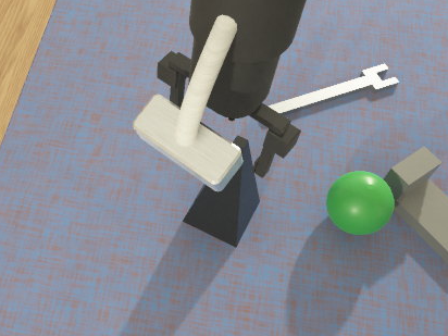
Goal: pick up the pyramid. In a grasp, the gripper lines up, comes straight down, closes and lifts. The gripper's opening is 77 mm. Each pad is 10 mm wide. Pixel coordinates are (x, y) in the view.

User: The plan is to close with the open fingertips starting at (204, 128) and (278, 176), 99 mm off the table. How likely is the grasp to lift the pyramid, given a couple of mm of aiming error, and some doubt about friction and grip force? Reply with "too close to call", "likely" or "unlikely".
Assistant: likely
